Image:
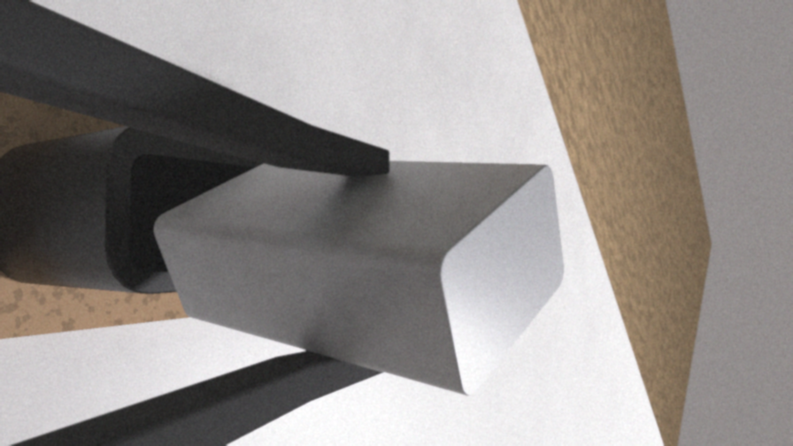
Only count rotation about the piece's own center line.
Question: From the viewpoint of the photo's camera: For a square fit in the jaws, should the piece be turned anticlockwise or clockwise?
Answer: clockwise
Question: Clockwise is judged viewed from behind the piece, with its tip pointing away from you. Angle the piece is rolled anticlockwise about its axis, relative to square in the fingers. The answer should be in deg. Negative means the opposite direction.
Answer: 27
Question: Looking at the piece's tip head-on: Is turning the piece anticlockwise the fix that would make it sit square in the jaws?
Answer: yes
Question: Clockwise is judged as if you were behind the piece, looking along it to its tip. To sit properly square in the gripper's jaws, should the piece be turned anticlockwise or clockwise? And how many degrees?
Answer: 27 degrees clockwise
